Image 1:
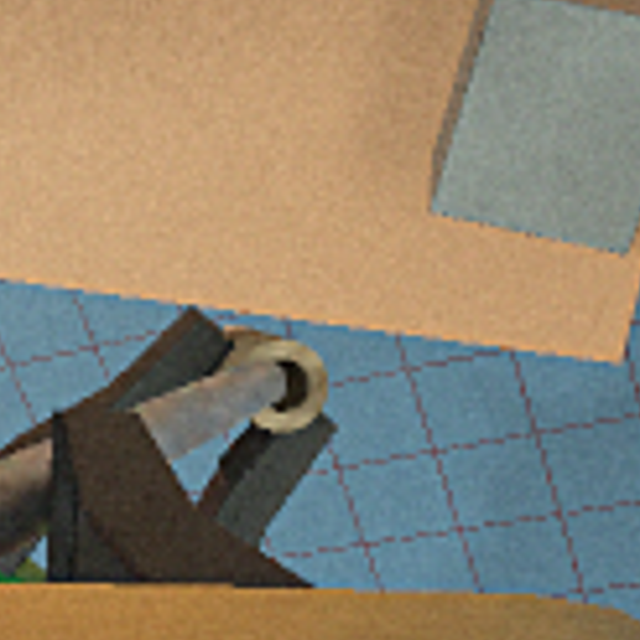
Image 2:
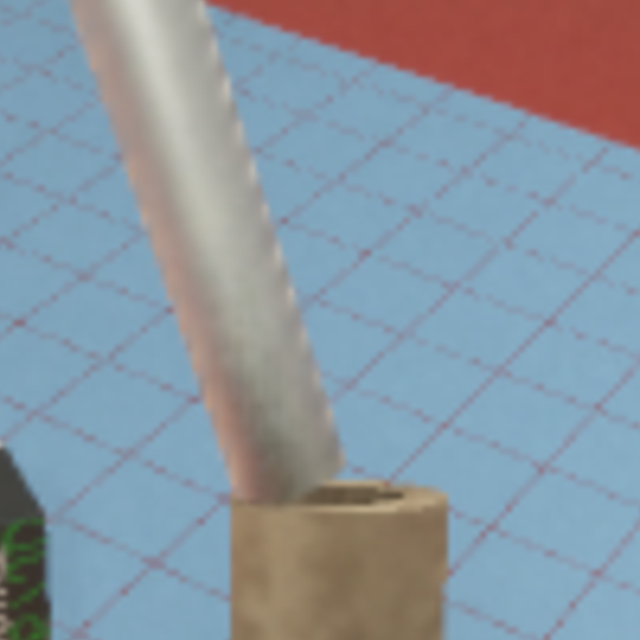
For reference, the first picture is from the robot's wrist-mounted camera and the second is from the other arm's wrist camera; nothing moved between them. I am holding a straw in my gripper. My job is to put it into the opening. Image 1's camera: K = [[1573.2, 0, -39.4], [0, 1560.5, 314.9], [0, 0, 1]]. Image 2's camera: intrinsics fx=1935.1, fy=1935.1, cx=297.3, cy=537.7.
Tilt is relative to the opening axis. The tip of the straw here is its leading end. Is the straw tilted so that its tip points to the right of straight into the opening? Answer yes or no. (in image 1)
yes
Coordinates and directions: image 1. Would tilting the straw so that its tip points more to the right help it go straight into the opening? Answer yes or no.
no
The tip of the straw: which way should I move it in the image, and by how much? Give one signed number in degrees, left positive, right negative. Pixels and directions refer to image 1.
22°
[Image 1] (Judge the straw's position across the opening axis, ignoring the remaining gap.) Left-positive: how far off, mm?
3.5 mm
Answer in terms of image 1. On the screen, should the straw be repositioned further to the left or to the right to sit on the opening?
It should be repositioned further to the right.
